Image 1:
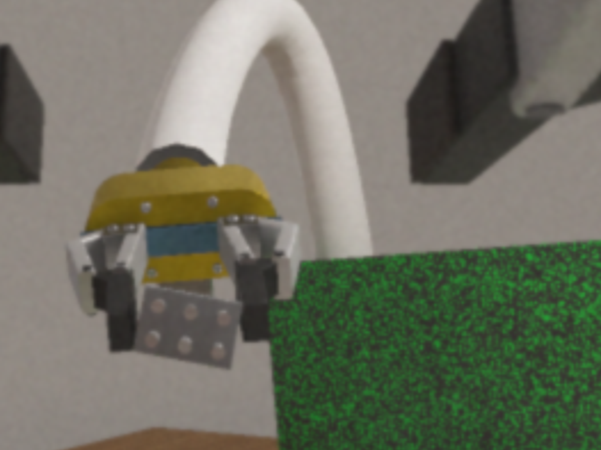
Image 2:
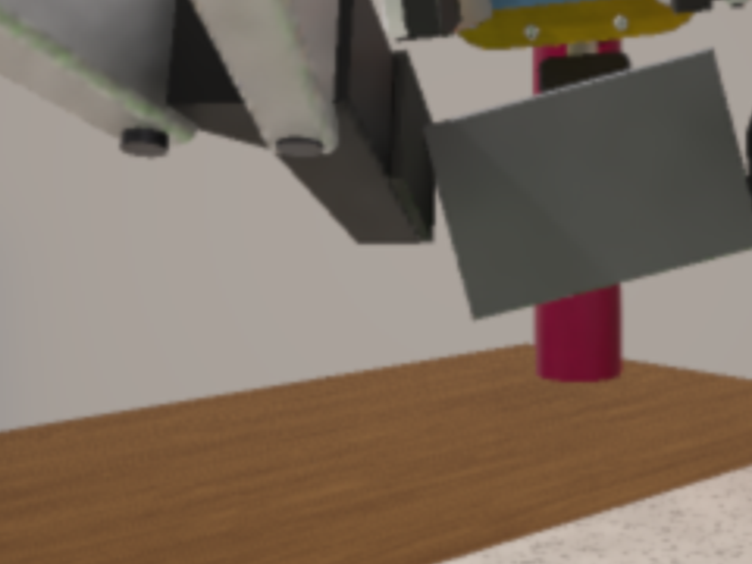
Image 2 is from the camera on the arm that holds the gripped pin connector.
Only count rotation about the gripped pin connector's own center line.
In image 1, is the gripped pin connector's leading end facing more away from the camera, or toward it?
toward
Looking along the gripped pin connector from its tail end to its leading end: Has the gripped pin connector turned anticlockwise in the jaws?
yes
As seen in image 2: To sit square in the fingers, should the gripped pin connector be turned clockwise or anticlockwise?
clockwise
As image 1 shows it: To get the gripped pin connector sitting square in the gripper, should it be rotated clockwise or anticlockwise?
anticlockwise
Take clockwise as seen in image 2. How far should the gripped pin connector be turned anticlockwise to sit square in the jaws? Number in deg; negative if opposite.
-15
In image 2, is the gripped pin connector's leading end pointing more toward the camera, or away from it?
away
